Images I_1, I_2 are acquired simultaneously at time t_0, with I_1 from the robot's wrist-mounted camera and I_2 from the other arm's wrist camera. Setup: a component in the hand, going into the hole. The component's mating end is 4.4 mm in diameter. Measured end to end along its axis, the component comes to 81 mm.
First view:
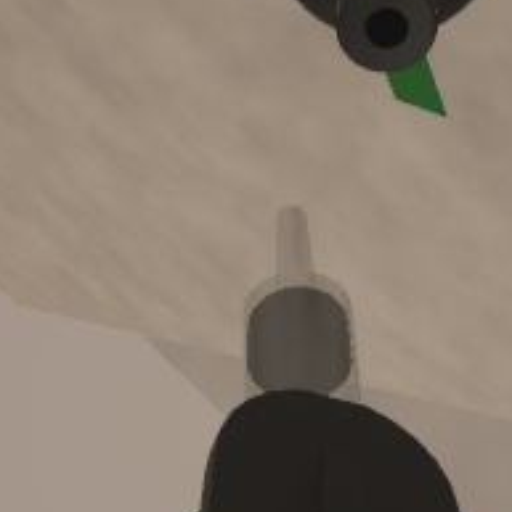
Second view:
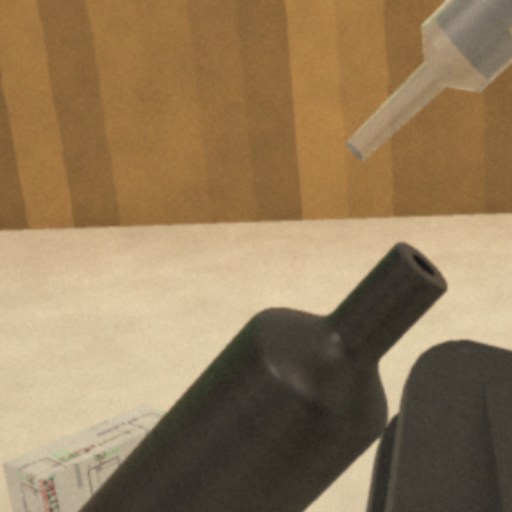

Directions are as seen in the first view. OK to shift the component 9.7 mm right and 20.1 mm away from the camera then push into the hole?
No. That move goes the wrong way. Tilt the component's tail end 4.7 deg left, pivoting on its tip. Move the component 9.7 mm right and 20.1 mm towards the camera. Then guide it straight in.
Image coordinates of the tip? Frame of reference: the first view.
[291, 218]
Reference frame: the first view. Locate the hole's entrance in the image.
[386, 28]
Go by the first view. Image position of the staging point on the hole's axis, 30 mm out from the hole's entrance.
[386, 178]
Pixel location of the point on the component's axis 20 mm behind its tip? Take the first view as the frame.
[297, 322]
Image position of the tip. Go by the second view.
[355, 151]
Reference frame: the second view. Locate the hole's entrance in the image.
[423, 265]
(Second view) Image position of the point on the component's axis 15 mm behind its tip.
[431, 78]
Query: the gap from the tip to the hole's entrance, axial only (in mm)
8.3
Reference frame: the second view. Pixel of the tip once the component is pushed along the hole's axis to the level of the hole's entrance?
[318, 193]
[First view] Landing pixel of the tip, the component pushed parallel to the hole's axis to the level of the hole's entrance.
[295, 178]
